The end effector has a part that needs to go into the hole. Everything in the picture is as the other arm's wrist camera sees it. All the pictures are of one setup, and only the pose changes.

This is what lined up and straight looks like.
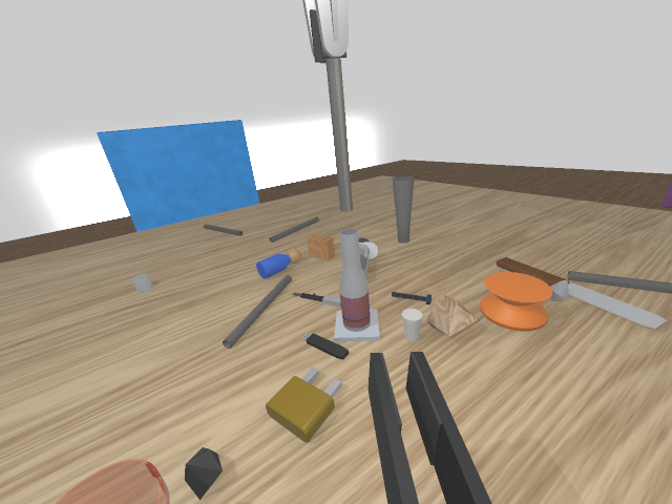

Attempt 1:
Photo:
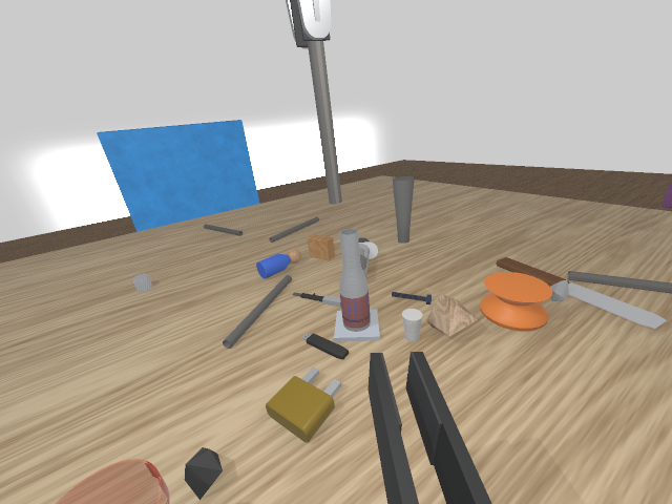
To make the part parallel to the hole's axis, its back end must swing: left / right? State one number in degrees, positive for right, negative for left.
1
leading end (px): (335, 202)
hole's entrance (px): (348, 231)
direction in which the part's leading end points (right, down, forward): [0.12, 0.89, 0.45]

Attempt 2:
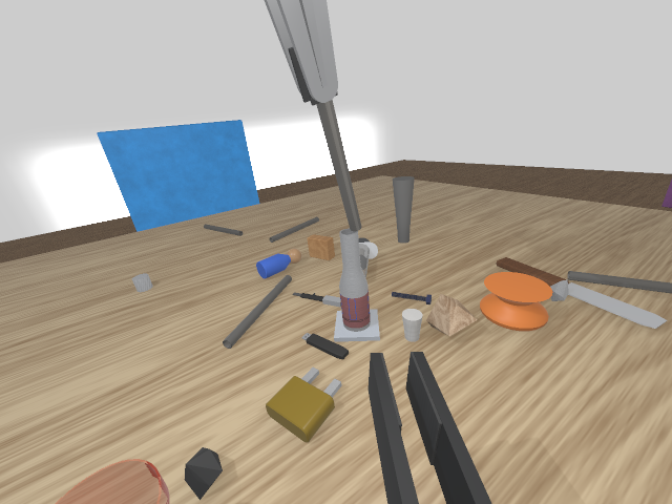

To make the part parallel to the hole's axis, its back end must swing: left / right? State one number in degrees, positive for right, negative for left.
8
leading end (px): (355, 227)
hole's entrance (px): (348, 231)
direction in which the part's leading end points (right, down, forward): [0.24, 0.71, 0.67]

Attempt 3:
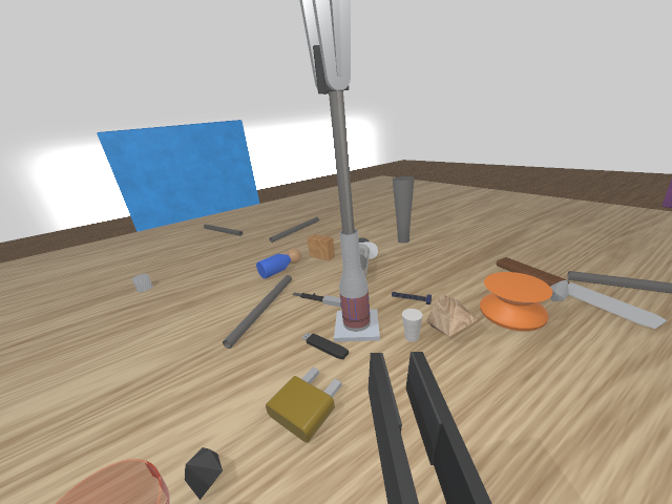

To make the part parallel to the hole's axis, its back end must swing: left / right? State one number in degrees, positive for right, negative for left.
0
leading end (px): (348, 231)
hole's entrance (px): (348, 231)
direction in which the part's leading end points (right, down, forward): [0.10, 0.91, 0.41]

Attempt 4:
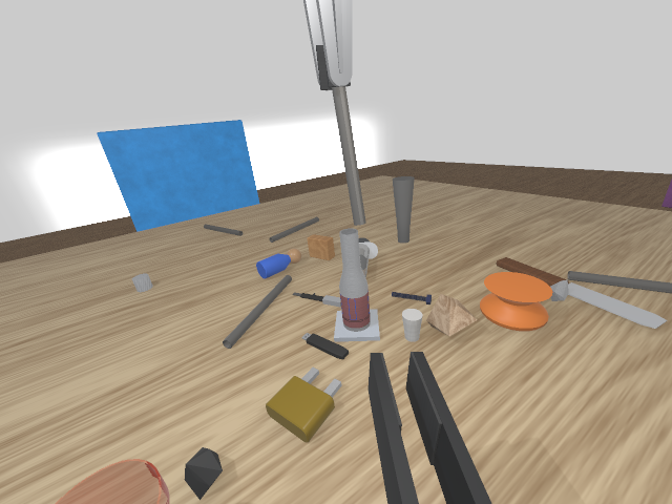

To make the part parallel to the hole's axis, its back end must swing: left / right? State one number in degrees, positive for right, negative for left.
5
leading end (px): (360, 224)
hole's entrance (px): (348, 231)
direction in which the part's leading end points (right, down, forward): [0.17, 0.95, 0.26]
